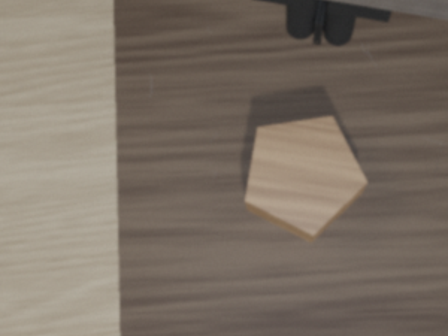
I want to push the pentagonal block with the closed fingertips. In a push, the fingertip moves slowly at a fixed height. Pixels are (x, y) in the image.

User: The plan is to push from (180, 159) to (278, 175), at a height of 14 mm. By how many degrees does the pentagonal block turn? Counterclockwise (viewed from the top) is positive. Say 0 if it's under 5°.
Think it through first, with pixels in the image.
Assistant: In the image, it goes mostly right.
The center of mass is at (302, 177).
The push's line passes through the center of mass.
Pushing right, through the center of mass, slides it with almost no turn.
Answer: 0
